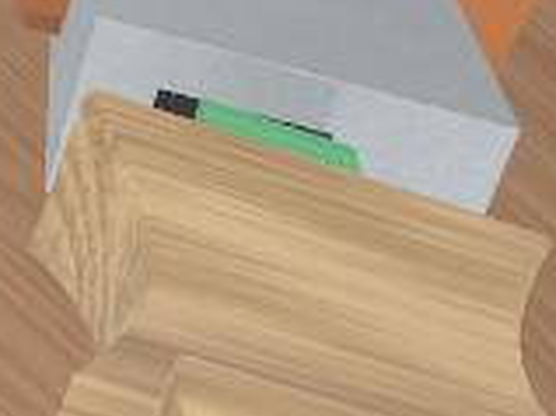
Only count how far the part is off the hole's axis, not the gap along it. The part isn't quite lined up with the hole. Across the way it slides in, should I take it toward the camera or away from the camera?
away

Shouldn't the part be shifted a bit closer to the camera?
No

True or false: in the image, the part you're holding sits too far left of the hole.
False

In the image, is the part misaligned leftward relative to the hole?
No

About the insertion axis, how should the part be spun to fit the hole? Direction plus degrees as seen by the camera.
CCW 3°
